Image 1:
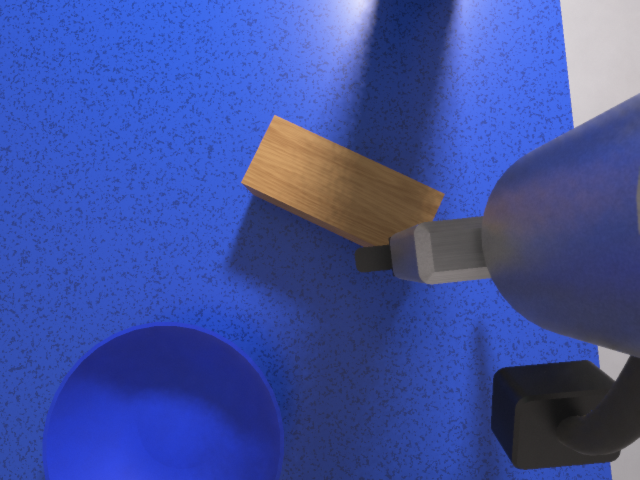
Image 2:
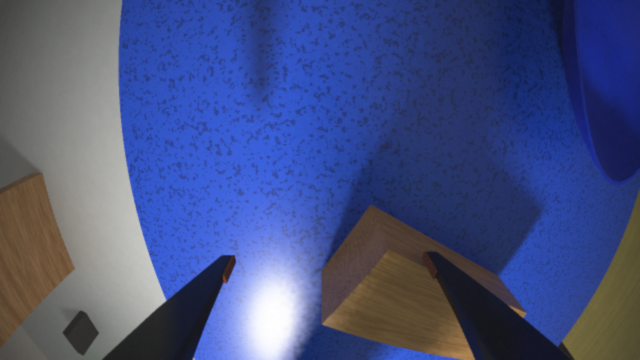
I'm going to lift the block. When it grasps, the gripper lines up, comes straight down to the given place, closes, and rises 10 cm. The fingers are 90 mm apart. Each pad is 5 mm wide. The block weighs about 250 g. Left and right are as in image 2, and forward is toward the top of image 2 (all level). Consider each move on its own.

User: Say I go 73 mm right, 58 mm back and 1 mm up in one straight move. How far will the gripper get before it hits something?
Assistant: About 15 mm

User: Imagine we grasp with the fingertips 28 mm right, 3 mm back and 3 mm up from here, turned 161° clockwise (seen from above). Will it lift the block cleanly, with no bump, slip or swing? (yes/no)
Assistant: no

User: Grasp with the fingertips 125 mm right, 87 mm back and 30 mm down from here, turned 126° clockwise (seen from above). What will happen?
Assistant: It's held firmly, and lifts cleanly.

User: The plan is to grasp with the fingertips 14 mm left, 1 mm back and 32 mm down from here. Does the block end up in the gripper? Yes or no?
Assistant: No

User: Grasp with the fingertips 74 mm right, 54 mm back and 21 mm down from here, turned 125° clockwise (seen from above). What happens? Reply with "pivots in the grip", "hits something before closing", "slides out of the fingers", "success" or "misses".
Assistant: success

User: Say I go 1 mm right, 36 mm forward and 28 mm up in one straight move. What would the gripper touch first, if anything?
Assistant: Nothing

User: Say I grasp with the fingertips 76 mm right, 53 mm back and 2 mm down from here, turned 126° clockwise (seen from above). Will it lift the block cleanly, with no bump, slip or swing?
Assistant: Yes.

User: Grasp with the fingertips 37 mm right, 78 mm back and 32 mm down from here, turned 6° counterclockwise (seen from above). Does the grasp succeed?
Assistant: No

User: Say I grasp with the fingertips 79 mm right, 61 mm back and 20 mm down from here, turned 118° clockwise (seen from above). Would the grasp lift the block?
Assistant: Yes.

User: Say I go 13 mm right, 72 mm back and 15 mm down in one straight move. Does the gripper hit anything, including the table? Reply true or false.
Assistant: true

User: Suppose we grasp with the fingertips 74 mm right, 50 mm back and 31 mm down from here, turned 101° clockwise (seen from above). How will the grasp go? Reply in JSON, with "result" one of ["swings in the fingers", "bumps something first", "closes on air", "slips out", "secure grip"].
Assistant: {"result": "secure grip"}

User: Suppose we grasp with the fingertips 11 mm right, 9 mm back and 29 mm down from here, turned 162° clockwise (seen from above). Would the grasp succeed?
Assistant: No

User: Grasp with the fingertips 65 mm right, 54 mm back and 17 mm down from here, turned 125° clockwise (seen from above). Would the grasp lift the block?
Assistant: Yes.

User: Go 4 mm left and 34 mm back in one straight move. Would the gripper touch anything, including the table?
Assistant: Yes
